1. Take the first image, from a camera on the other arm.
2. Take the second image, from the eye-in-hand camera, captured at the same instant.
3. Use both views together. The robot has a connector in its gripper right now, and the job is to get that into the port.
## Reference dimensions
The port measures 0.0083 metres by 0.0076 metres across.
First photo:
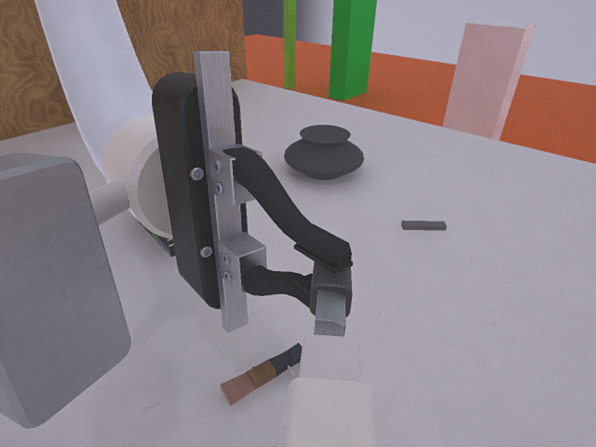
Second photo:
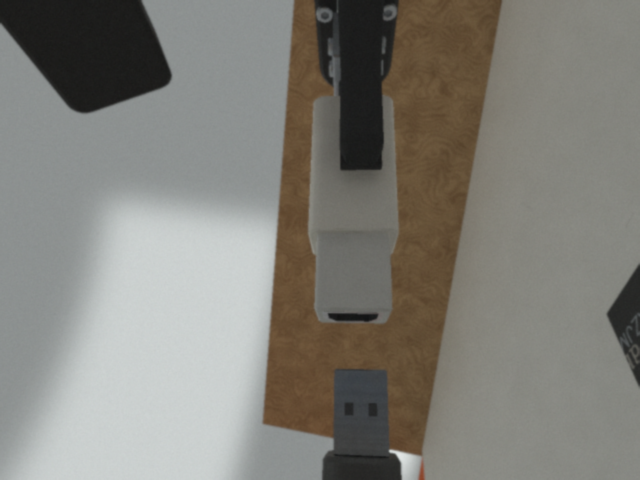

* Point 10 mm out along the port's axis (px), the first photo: (331,325)

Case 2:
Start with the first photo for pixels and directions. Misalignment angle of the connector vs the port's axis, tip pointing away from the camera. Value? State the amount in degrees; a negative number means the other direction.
0

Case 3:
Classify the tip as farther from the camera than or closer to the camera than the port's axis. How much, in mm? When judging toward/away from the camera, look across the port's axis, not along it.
1 mm farther

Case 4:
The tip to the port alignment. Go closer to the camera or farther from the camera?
Closer
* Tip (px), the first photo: (329,333)
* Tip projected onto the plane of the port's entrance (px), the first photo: (328,360)
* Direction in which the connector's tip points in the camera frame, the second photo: [0.03, -0.93, 0.36]
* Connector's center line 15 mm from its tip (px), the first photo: (330,296)
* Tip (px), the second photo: (360,370)

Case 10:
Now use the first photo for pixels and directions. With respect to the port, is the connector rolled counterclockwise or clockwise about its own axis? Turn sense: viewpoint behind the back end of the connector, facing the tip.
Counterclockwise
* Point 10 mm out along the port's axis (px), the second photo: (352,379)
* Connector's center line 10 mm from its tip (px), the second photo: (361,439)
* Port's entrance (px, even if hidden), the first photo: (330,356)
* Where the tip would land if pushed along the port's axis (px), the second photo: (360,316)
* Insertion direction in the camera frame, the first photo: [-0.10, 0.43, -0.90]
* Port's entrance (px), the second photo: (352,317)

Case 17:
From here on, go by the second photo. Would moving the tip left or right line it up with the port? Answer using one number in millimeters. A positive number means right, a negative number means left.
-1
